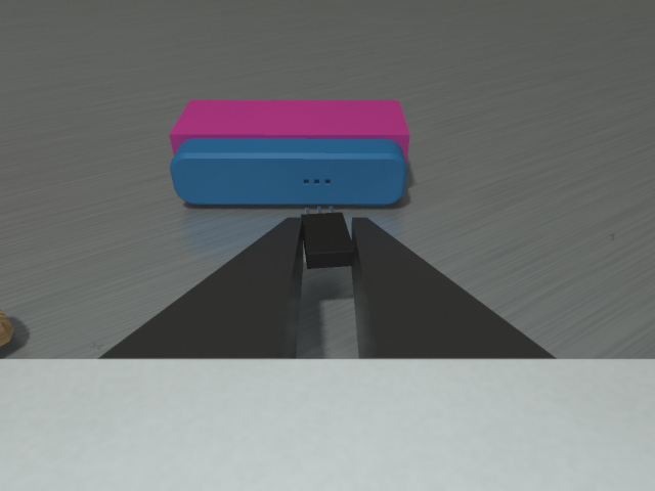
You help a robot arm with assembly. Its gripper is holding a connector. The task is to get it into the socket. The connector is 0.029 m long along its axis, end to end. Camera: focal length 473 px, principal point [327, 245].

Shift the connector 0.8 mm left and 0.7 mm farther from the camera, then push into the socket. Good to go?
No. Tilt the connector's back end 6 deg left and 9 deg farther from the camera, pivoting on its tip. Then make that move, and guide it straight in.

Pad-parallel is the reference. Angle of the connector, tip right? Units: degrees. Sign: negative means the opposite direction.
-7
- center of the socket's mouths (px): [317, 182]

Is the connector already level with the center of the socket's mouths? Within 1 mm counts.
no
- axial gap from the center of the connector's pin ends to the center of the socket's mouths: 16.2 mm
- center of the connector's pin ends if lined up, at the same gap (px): [316, 210]
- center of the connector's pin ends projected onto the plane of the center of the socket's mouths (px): [319, 180]
